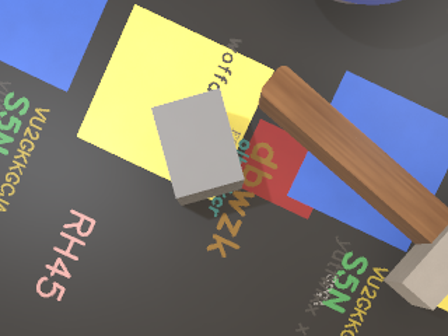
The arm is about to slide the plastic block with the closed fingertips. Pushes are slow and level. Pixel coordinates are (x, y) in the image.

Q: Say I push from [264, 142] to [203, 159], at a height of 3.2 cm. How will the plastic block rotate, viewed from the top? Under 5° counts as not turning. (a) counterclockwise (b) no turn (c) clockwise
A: c
